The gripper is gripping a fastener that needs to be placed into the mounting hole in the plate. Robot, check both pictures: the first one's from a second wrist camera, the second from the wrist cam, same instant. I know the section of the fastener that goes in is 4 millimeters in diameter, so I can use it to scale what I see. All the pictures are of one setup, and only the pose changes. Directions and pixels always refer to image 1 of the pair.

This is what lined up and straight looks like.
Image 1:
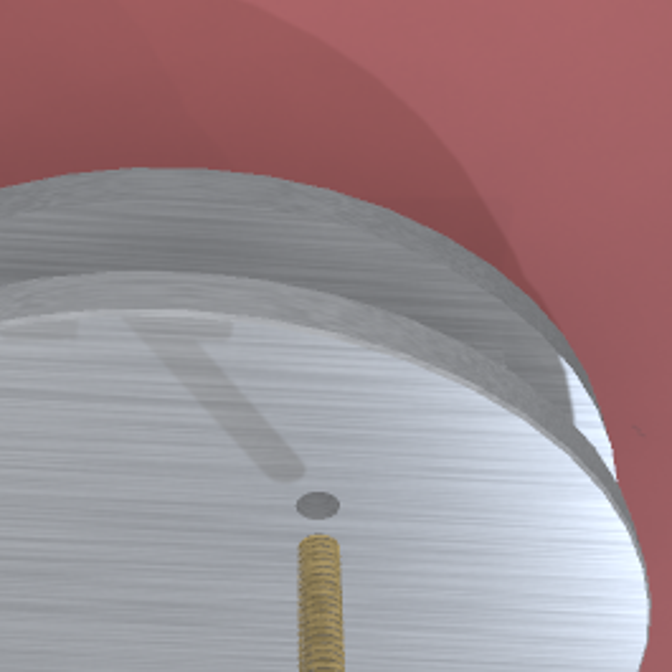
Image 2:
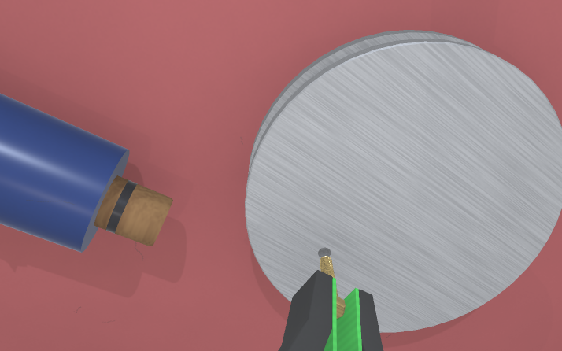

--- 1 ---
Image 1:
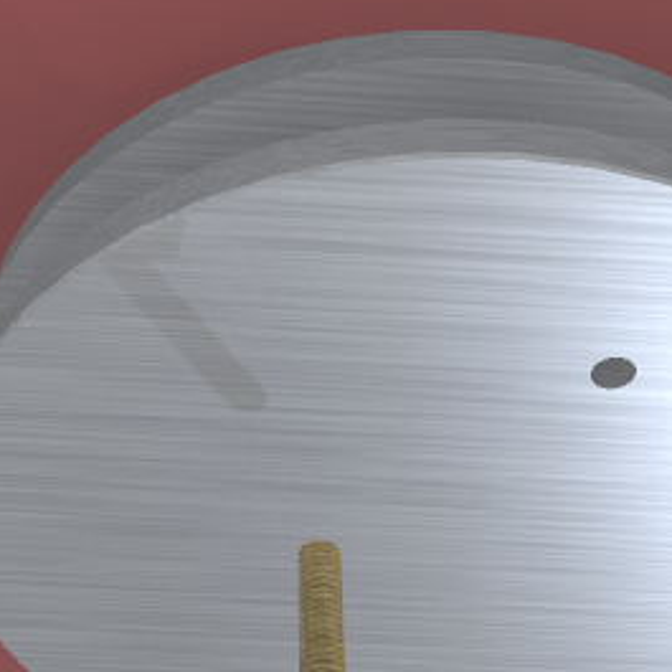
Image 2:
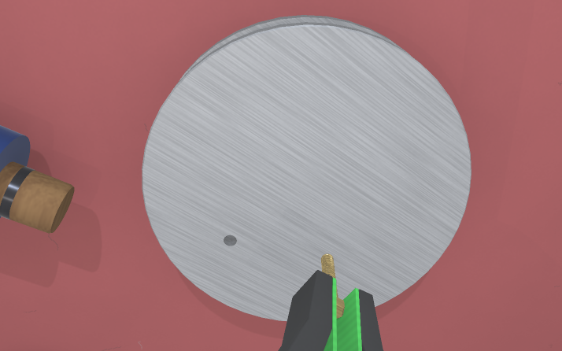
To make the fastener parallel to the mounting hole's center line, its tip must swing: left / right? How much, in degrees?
1° right
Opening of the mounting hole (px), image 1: (613, 373)

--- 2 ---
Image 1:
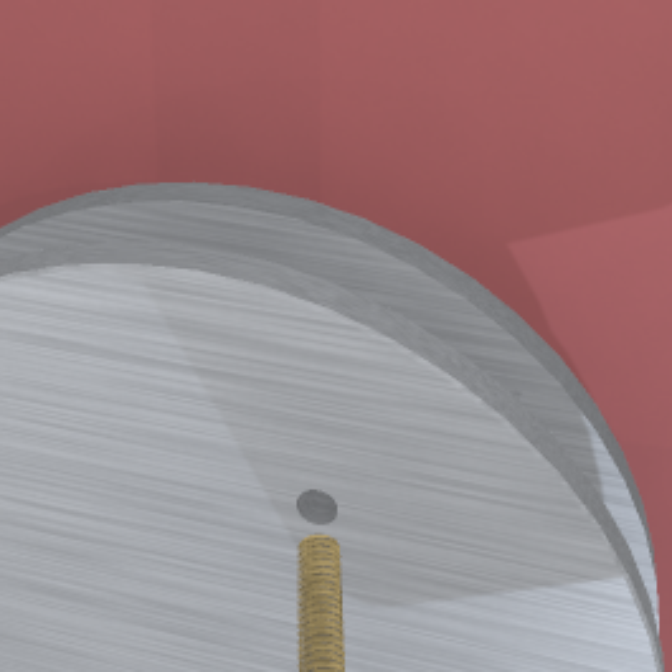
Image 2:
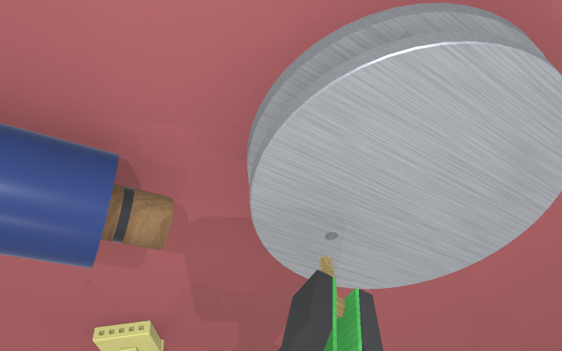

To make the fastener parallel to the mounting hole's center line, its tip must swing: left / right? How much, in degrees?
16° right
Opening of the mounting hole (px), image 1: (317, 507)
